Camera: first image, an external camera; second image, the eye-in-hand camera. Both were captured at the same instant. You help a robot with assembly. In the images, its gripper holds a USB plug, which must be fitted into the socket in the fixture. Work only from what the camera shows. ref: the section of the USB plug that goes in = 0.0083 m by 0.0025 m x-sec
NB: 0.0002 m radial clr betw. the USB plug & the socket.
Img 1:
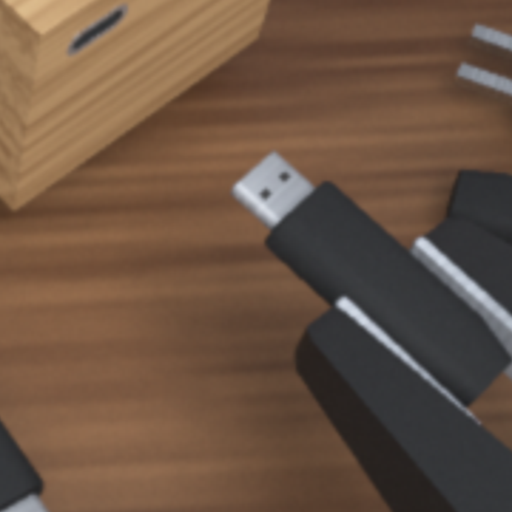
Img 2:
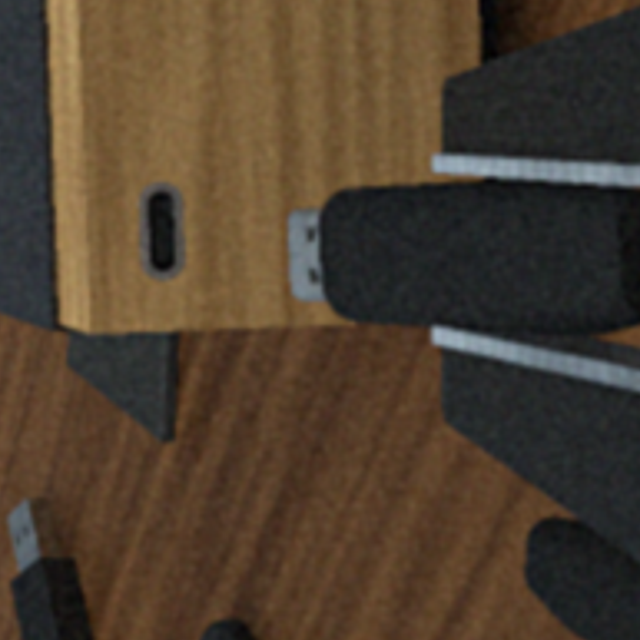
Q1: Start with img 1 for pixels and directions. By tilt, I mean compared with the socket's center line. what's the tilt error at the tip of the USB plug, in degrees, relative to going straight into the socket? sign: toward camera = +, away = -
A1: +9°
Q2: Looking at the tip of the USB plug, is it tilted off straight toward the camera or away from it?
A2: Toward
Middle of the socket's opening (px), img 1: [97, 29]
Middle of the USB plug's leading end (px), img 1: [251, 171]
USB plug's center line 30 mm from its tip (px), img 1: [443, 345]
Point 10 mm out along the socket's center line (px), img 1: [152, 80]
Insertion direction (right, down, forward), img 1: [-0.62, -0.65, 0.44]
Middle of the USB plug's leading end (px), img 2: [300, 254]
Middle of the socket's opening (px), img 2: [161, 231]
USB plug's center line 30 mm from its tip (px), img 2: [574, 255]
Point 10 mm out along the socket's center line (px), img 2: [207, 239]
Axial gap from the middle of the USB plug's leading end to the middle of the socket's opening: 2.73 cm
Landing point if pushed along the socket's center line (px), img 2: [162, 231]
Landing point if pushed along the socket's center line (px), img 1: [97, 29]
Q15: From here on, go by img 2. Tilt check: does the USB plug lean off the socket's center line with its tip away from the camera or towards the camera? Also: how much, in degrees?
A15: Towards, 6°
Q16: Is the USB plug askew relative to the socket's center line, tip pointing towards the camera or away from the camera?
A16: Towards
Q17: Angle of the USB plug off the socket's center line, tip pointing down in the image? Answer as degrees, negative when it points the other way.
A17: 6
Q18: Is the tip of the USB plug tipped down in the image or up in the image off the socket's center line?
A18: Down
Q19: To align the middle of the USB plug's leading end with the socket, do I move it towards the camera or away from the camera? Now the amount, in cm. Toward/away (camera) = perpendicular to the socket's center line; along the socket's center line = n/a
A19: 0.00 cm
